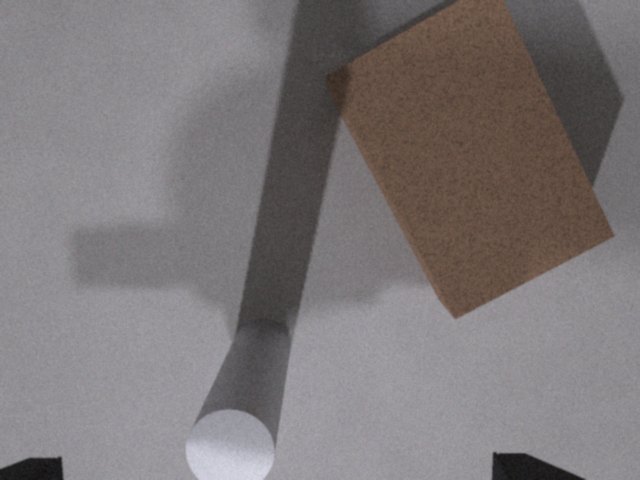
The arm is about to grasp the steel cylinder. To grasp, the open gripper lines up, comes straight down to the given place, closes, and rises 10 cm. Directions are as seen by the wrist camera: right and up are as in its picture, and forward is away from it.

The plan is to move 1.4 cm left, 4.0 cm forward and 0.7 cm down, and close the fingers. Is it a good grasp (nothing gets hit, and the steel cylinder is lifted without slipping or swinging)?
Yes.

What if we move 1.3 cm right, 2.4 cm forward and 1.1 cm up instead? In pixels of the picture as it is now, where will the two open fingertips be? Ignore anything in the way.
(155, 394) and (512, 390)

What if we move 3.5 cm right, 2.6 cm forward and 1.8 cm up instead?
(237, 365) and (589, 361)

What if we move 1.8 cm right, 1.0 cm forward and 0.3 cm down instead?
(159, 468) and (553, 464)
